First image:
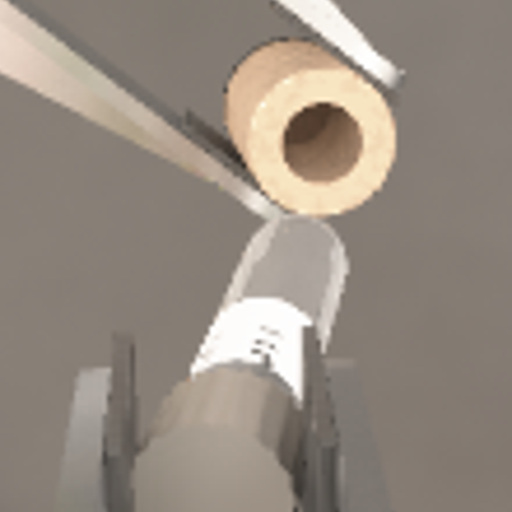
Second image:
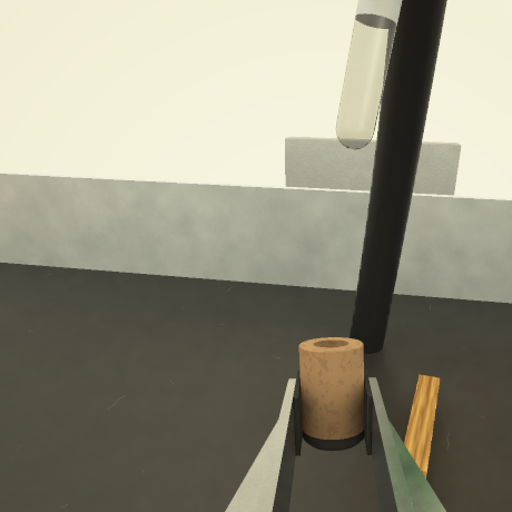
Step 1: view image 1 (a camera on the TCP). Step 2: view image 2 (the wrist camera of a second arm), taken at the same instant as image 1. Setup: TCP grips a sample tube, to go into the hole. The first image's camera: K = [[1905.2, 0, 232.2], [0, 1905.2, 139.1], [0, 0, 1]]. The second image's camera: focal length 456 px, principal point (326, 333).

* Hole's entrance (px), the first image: (322, 143)
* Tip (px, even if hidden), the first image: (301, 249)
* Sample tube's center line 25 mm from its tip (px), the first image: (274, 323)
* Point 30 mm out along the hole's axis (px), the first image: (358, 186)
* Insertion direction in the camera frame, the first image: [-0.12, -0.19, 0.97]
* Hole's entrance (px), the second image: (331, 343)
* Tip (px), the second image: (351, 148)
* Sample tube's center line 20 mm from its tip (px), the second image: (365, 75)
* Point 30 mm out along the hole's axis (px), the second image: (328, 257)
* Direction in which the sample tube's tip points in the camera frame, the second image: [-0.19, 0.92, 0.35]
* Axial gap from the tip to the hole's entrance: 62.4 mm
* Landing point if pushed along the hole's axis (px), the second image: (355, 349)
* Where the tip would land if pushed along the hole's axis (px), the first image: (238, 146)

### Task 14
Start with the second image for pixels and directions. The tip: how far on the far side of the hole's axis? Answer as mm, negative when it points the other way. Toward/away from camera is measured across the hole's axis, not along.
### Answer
-9.8

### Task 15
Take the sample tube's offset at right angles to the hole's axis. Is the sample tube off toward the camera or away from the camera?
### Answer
toward the camera

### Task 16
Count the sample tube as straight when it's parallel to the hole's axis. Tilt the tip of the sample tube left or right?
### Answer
Right

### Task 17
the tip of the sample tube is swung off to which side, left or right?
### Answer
left

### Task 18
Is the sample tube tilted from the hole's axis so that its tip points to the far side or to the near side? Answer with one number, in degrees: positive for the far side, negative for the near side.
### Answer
9

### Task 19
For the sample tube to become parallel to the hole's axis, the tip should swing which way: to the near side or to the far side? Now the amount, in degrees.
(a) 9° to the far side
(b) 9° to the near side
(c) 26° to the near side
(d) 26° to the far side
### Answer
b
